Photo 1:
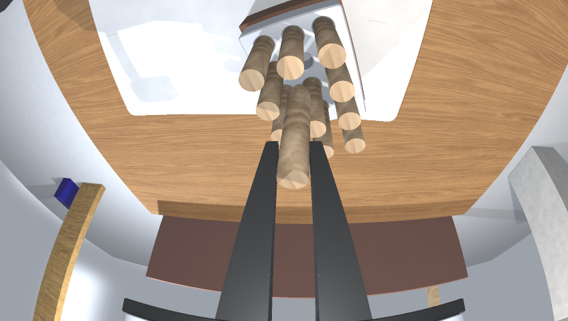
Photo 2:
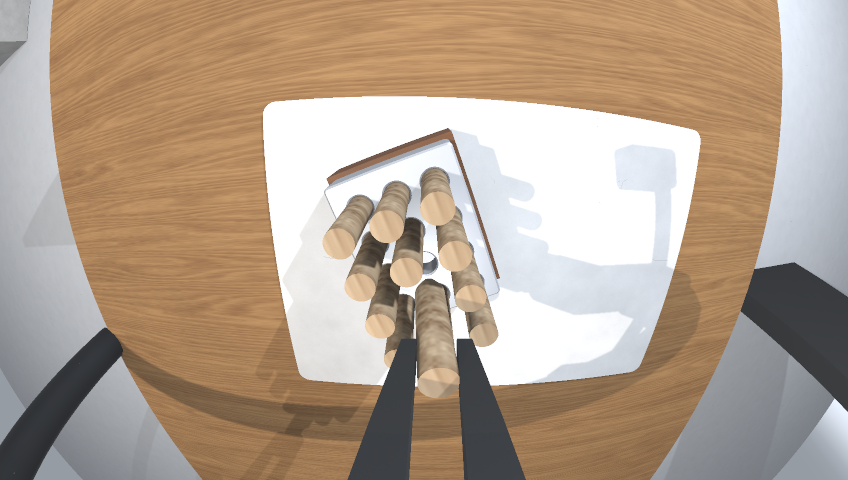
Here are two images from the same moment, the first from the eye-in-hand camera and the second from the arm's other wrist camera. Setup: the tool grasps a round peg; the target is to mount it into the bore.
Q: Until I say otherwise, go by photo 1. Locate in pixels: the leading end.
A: (299, 89)
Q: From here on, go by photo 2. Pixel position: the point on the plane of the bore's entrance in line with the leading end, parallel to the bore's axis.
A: (428, 257)
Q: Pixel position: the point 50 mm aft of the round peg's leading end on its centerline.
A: (434, 338)
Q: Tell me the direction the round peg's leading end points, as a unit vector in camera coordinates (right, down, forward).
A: [-0.06, -0.34, 0.94]
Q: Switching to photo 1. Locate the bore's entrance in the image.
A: (303, 61)
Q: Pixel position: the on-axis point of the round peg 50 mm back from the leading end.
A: (295, 137)
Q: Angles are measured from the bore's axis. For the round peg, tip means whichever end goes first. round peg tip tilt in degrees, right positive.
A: 2
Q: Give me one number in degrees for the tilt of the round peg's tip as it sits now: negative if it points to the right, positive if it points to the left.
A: -2°
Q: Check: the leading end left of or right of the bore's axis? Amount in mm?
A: Left, 2.8 mm
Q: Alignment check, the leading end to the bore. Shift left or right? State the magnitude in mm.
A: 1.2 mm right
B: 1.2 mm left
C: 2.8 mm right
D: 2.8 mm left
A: C
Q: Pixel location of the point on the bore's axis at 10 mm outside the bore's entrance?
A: (303, 67)
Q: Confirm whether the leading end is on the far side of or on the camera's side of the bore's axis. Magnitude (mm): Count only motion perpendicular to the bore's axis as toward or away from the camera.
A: Far side, 4.4 mm
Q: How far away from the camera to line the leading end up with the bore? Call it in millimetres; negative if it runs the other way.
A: -4.4
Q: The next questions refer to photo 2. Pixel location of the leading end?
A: (429, 285)
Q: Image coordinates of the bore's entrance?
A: (424, 264)
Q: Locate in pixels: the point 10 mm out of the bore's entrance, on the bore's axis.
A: (424, 270)
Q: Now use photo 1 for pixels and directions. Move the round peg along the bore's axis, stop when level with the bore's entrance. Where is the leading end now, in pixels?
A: (299, 66)
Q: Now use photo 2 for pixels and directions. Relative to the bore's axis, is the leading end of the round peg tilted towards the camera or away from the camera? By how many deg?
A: Away, 1°
